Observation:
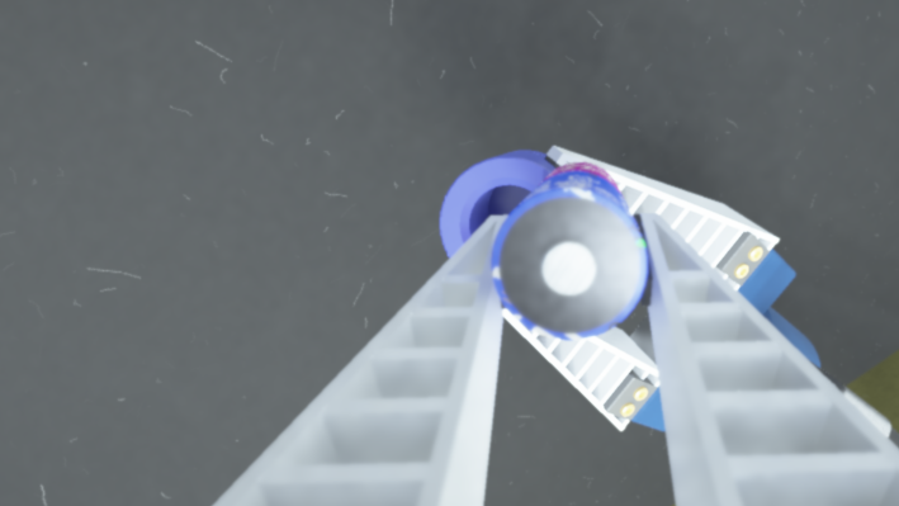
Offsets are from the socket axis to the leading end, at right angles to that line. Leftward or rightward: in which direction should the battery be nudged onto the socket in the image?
Leftward
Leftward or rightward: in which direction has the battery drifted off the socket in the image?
Rightward
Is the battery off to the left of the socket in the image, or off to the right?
It's off to the right.
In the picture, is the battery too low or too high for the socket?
It's too high in the picture.
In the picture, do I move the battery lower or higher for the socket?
Move it lower in the picture.
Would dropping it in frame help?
Yes
